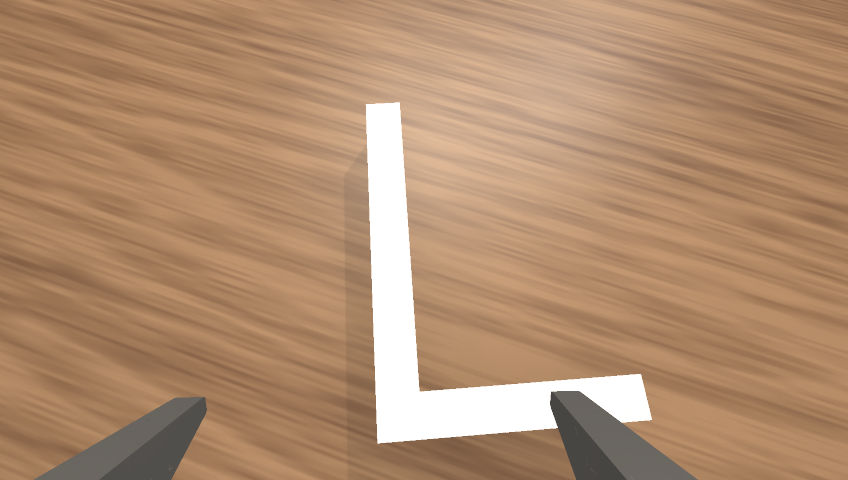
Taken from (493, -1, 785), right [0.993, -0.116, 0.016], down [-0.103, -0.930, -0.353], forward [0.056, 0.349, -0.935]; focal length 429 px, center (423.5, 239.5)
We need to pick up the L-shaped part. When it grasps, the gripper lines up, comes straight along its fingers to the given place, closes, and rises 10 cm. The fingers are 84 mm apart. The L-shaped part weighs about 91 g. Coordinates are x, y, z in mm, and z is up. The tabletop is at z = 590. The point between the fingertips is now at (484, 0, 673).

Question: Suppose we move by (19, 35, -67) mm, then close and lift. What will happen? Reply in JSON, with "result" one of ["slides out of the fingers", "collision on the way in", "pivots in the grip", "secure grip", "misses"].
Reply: {"result": "secure grip"}

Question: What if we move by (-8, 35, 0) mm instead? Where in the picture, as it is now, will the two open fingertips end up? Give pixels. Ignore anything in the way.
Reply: (184, 270) and (495, 267)

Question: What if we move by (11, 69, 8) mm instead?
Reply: (248, 140) and (542, 139)

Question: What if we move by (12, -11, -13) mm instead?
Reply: (271, 442) and (587, 436)

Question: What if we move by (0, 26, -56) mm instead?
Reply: (276, 331) and (493, 328)
